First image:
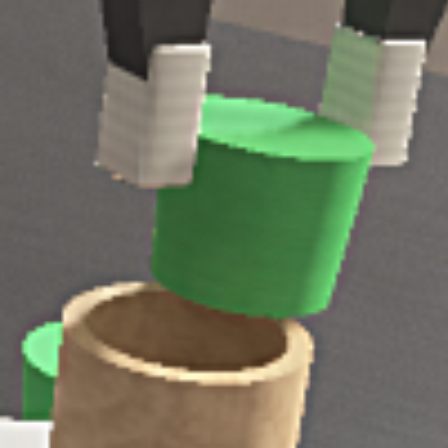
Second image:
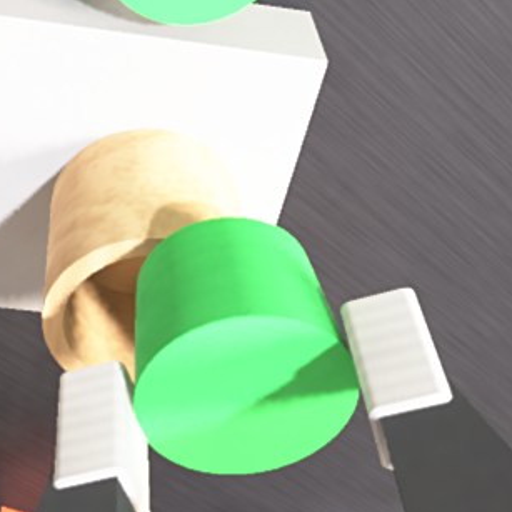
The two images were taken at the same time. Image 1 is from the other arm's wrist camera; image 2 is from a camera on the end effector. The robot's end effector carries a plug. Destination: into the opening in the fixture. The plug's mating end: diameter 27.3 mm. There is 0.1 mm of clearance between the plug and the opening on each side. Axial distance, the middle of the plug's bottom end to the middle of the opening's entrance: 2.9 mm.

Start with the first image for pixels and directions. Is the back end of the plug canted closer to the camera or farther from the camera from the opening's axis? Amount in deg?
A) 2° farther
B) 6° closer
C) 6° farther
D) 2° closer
A
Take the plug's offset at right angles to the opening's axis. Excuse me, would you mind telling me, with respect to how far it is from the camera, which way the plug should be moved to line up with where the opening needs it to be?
Nearer the camera
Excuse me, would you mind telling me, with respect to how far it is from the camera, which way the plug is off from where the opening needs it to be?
Too far from the camera
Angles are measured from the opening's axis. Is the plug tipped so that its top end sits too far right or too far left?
right
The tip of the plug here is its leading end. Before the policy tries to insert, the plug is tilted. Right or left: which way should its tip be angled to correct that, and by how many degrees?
Right, 2 degrees
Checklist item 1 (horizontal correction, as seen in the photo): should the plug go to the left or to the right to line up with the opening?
Left
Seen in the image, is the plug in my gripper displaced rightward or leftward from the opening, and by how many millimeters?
Rightward, 6.1 mm
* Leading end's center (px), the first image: (239, 282)
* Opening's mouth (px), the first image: (187, 329)
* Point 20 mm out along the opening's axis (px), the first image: (208, 188)
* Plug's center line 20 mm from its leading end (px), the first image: (266, 146)
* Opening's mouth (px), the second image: (151, 324)
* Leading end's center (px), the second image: (223, 287)
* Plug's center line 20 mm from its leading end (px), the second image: (243, 385)
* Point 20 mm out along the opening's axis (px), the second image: (155, 422)
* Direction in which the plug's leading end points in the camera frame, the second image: [-0.04, -0.63, 0.77]
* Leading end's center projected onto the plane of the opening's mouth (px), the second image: (221, 274)
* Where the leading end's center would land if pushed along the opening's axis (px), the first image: (237, 301)
